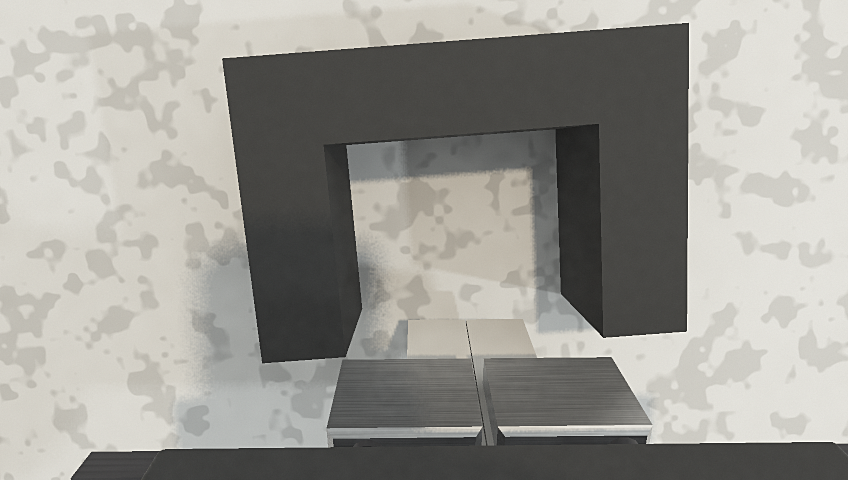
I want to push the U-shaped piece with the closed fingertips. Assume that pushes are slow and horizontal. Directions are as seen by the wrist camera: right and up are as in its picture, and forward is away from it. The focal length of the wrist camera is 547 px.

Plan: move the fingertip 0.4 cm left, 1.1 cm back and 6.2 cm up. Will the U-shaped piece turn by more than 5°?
No

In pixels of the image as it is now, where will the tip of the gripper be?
[446, 47]

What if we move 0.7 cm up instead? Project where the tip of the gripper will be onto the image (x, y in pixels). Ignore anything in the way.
[464, 312]

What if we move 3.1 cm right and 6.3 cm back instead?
[788, 448]

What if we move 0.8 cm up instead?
[464, 304]
